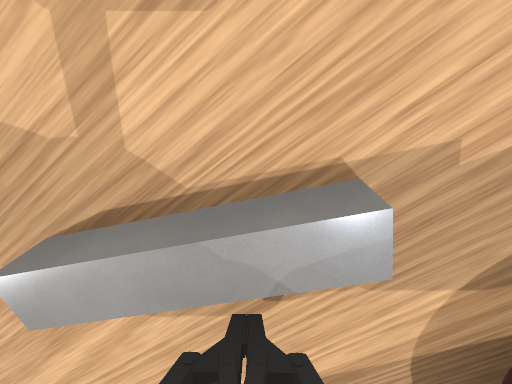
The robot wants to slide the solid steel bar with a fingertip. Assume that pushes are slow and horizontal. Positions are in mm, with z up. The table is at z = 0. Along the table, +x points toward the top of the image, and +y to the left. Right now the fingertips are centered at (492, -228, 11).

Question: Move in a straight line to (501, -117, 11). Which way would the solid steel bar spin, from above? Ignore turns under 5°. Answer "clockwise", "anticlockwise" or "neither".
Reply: neither

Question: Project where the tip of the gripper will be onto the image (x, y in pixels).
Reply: (18, 301)

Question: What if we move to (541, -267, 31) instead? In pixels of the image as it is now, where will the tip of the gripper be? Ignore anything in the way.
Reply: (362, 270)

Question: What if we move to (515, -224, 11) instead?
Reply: (238, 283)

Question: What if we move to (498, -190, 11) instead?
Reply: (168, 309)
